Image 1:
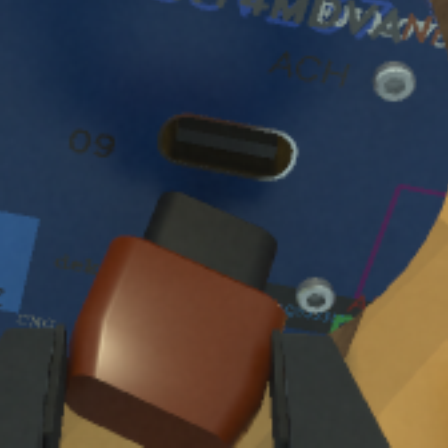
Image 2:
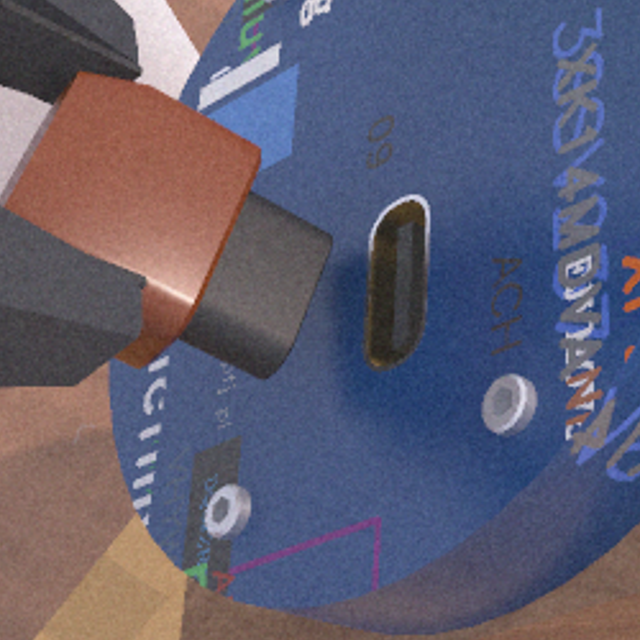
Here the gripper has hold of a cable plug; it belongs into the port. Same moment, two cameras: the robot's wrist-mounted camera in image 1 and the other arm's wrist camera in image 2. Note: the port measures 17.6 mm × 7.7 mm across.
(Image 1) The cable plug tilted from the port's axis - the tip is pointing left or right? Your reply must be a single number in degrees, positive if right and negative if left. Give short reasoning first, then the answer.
Tip at x=217, y=223
20 mm back along its center line: x=168, y=359
If it were straight, that would be at x=219, y=348
The difference has a component of 52.6 px left
At about 8.41 px/mm, that's 52.6 / 8.41 = 6.3 mm
Its back end leans asin(6.3 / 20) = 18° that way, so its tip points right
Answer: 18
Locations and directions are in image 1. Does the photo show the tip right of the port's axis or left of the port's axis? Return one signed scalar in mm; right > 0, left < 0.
-1.5
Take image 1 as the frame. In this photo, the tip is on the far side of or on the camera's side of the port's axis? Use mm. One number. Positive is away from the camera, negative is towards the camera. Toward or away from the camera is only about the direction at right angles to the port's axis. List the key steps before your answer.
Image 1: tip at x=217, y=223, port at x=226, y=147
Image 2: tip at x=299, y=306, port at x=396, y=281
Let g be the gap along the axis, d the offset away from image 1's camera, and s the offset to the right in image 1
s ≈ -1.5 mm
In image 1 it looks 9.7 mm out along the axis: 0.65 g + 0.76 d + 0.01 s = 9.7
In image 2 it looks 6.2 mm across the axis (down is positive): 0.76 d + 0.65 s = 6.2
Solving: g = 3.9 mm, d = 9.4 mm
Answer: 9.4
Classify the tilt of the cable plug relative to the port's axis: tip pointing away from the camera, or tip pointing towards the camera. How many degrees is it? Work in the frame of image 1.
10° towards
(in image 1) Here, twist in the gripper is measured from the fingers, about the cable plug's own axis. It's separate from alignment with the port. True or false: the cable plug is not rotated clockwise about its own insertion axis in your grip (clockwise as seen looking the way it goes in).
False
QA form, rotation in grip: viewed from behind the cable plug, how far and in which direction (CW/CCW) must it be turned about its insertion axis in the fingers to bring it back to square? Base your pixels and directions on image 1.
12° CCW
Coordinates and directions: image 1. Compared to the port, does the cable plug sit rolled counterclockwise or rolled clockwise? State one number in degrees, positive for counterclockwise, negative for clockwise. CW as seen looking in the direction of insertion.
-2
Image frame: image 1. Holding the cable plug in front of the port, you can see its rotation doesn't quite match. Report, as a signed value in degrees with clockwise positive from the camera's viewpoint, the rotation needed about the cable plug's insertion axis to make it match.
-2 degrees
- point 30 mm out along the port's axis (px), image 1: x=232, y=332
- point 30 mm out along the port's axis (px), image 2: x=127, y=161
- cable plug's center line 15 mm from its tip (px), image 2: x=158, y=233
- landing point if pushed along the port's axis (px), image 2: x=330, y=319
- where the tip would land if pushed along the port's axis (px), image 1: x=217, y=202
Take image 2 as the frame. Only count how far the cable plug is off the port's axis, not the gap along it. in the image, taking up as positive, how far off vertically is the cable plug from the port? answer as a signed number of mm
-6.0 mm
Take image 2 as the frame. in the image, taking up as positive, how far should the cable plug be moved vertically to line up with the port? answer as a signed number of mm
+6.0 mm
